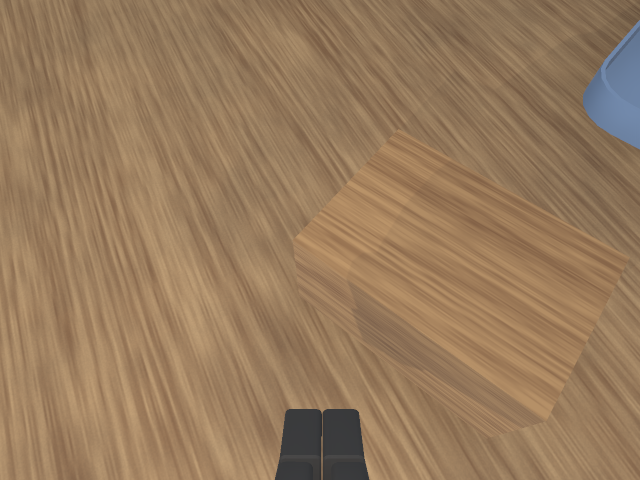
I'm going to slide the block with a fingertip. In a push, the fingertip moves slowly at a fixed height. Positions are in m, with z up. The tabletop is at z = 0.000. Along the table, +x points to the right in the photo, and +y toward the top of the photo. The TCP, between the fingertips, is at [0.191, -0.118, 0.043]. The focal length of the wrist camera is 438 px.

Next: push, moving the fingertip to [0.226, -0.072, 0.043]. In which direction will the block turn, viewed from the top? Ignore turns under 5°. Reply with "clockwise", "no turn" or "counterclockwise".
no turn

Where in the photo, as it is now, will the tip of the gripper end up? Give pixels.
[424, 293]

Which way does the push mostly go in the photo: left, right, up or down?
up

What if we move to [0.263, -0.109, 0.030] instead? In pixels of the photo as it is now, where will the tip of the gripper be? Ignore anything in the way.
[544, 416]

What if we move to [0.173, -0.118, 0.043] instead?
[257, 443]
